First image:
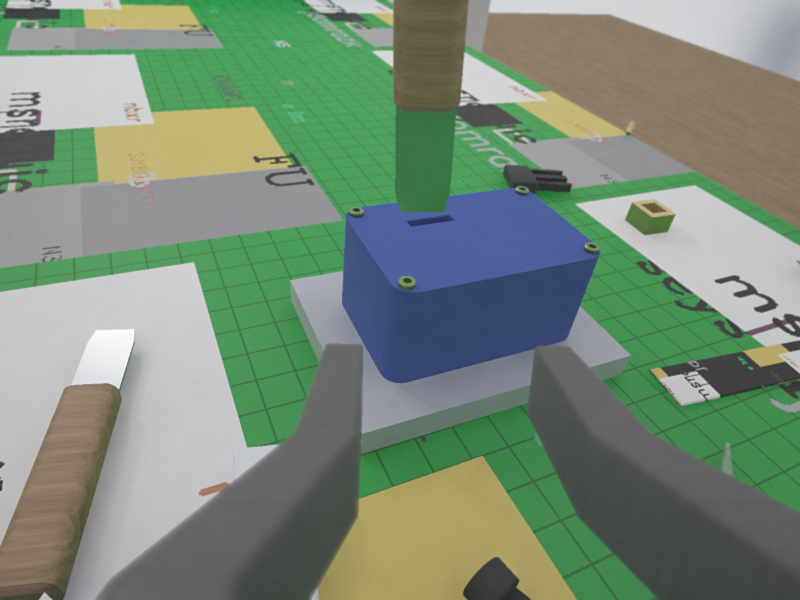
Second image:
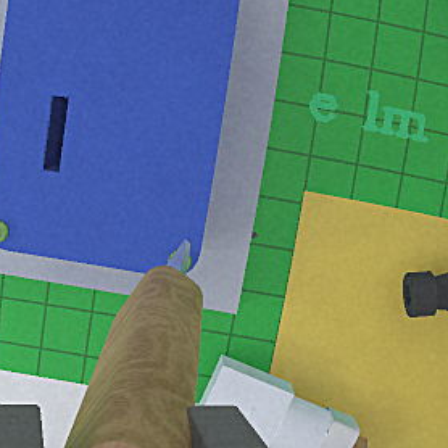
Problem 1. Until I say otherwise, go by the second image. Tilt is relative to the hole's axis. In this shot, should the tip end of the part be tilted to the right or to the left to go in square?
It should be tilted to the left.
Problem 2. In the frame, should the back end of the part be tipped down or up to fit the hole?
up
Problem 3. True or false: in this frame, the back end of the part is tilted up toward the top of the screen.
False
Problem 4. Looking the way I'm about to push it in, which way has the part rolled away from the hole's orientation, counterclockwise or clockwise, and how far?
Clockwise, 25.0°.
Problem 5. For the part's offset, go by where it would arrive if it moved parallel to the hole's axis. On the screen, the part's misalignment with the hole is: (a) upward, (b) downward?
(b) downward
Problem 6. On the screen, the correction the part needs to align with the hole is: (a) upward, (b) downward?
(a) upward
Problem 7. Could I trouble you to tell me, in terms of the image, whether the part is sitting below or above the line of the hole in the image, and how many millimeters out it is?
Below, 31 mm
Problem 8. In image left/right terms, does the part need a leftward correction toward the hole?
Yes
